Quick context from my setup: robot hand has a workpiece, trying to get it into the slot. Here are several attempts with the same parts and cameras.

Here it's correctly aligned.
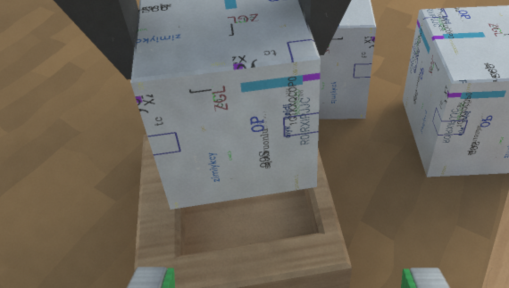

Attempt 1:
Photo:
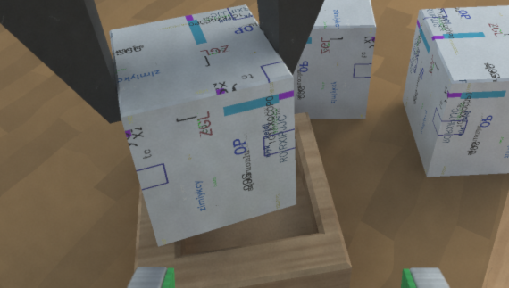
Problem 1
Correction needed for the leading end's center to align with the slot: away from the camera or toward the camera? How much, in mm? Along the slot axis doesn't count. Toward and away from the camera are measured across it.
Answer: 1.9 mm away
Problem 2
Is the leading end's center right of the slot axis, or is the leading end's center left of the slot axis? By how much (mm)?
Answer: 11.2 mm left
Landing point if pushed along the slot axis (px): (217, 193)
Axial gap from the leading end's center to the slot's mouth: 11.2 mm

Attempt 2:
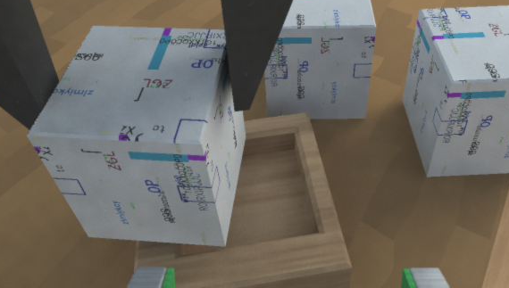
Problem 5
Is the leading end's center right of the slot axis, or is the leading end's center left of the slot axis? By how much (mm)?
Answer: 27.0 mm left
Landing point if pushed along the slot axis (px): (177, 196)
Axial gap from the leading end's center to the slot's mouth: 8.7 mm

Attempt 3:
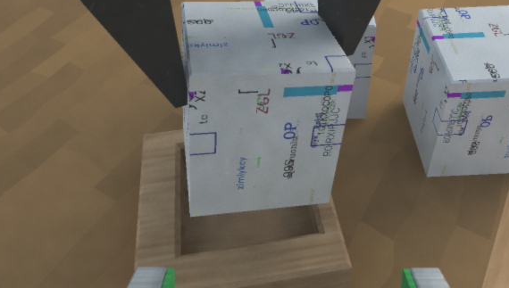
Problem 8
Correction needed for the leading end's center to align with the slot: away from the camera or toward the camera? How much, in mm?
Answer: 0.5 mm toward
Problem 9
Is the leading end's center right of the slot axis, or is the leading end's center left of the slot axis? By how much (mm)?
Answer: 3.9 mm right
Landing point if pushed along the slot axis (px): (252, 182)
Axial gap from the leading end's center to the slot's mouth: 12.7 mm

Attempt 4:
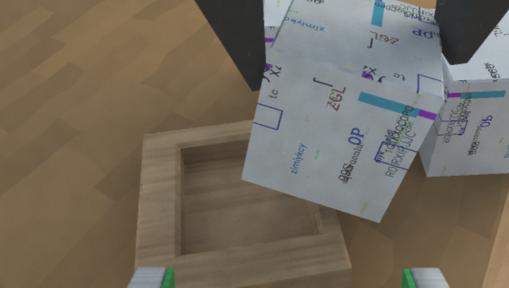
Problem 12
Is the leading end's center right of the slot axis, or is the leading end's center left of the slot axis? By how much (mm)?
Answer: 31.9 mm right
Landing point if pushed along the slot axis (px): (319, 181)
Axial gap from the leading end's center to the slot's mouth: 18.7 mm

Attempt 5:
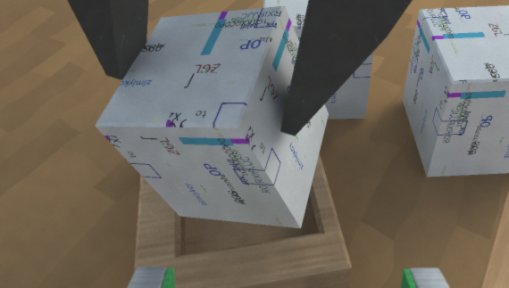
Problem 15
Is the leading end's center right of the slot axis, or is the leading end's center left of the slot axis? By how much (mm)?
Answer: 6.4 mm right
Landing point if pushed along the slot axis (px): (258, 183)
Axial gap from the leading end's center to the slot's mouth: 12.3 mm

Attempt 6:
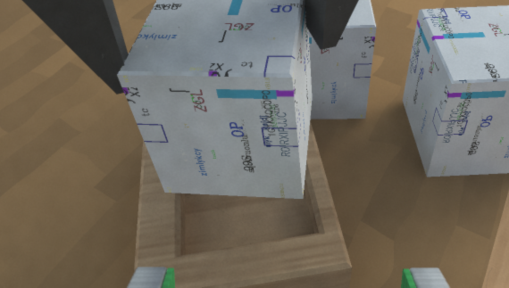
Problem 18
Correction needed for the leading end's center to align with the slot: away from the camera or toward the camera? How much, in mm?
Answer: 4.6 mm toward
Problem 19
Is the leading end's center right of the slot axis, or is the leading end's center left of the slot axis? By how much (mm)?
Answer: 2.6 mm right
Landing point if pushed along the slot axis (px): (248, 174)
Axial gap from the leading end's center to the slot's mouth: 20.6 mm

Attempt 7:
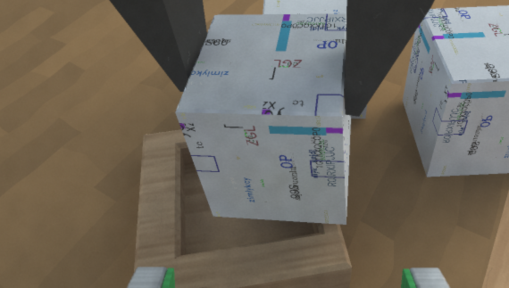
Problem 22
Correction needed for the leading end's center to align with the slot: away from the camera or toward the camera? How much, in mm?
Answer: 1.6 mm toward
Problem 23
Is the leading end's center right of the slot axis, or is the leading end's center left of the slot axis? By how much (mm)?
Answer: 18.6 mm right
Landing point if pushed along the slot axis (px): (287, 177)
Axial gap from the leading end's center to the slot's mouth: 6.8 mm
